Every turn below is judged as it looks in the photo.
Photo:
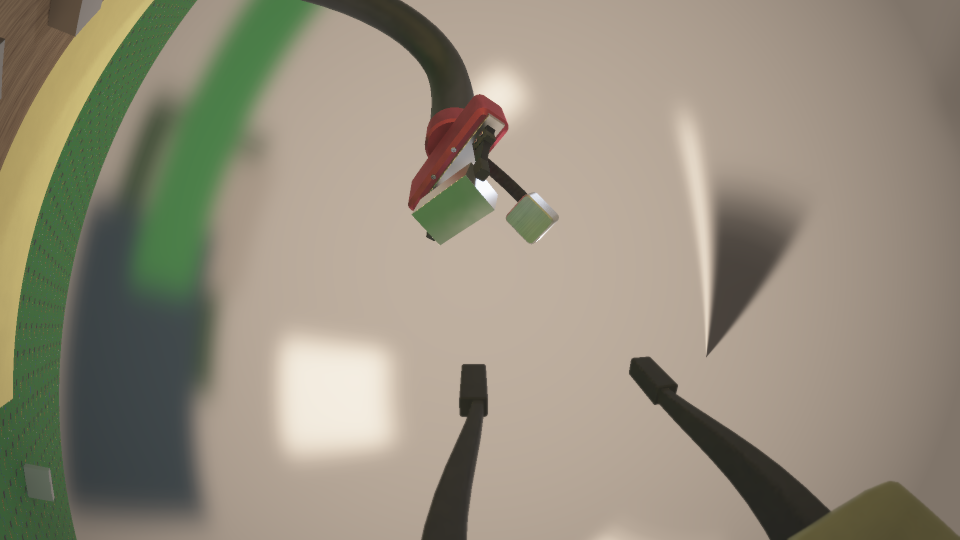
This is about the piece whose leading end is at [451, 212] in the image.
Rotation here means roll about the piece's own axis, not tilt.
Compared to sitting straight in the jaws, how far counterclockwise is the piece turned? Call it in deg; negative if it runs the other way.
-15
